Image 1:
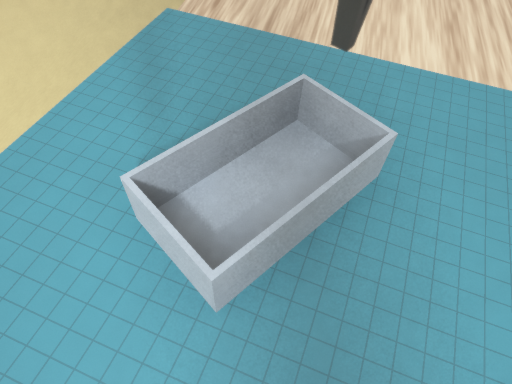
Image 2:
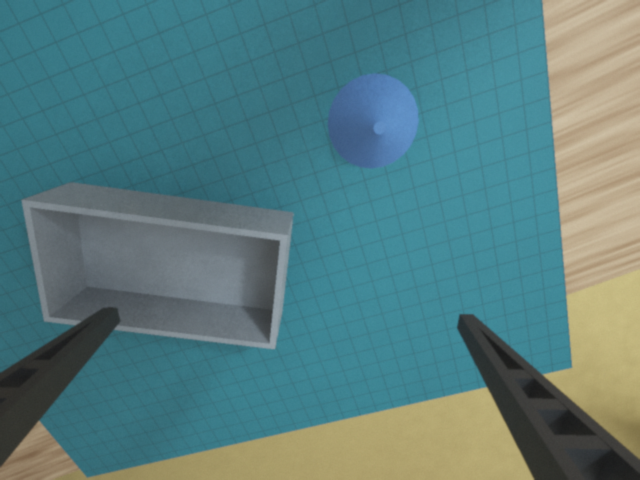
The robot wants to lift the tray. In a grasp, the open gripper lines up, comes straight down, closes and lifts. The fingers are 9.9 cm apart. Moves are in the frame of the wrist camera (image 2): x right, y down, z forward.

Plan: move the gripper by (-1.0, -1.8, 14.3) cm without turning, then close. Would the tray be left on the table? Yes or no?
No

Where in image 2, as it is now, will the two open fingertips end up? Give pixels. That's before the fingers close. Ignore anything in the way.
(219, 245) and (363, 247)

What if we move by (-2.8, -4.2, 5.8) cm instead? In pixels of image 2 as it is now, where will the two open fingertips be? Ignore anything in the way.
(127, 194) and (346, 198)

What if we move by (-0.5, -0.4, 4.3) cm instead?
(165, 282) and (406, 286)
